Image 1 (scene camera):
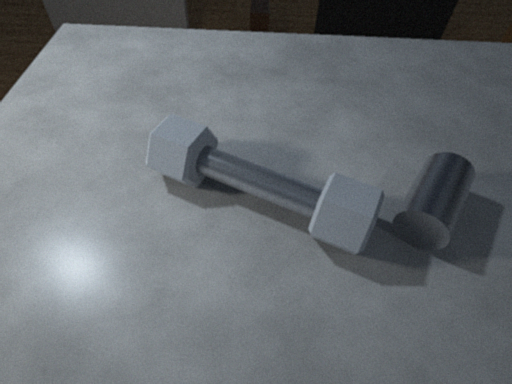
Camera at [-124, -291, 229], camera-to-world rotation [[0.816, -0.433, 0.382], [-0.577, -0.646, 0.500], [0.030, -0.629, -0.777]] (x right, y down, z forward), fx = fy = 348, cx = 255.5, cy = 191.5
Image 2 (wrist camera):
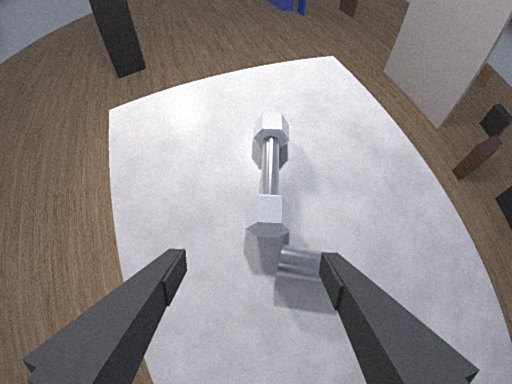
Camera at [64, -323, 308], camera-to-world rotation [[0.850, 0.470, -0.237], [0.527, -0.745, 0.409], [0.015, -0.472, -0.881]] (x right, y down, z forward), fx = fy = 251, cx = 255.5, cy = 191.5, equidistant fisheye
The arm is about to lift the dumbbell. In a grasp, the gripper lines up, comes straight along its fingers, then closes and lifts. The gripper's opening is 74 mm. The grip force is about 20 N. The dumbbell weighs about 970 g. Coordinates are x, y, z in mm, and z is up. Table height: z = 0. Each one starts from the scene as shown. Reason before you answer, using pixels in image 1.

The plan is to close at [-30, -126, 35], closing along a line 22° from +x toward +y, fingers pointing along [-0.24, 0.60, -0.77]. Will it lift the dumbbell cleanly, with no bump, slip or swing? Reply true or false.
Open fingertips: [194, 189] and [251, 132]
Their height above the table: 35 mm
Way in: clear.
The fingers overlap it by 5 mm from their tips.
They meet a corner or a slope.
That's too steep for friction to hold.
Answer: false

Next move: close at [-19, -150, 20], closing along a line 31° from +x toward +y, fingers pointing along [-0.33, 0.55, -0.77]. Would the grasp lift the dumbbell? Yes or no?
Open fingertips: [232, 219] and [271, 154]
Their height above the table: 20 mm
Way in: clear.
The fingers overlap it by 26 mm from their tips.
Width at the pads: 24 mm
Once gripped, the pads press on it head-on.
Weight: about 970 g
Center of mass: [258, 180]
The pads can hold that.
Answer: Yes

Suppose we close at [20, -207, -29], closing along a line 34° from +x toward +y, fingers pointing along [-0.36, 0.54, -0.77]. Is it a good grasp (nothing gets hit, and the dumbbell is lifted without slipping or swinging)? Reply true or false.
Open fingertips: [316, 282] and [337, 211]
Their height above the table: -29 mm
Way in: a finger hits the solid steel rod at [446, 183].
Answer: false

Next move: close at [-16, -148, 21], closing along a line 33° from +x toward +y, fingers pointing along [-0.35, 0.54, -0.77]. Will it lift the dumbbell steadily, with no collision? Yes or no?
Open fingertips: [236, 216] and [271, 151]
Their height above the table: 21 mm
Way in: clear.
The fingers overlap it by 25 mm from their tips.
Width at the pads: 24 mm
Once gripped, the pads press on it about 5° from head-on.
Weight: about 970 g
Center of mass: [258, 180]
The pads can hold that.
Answer: Yes
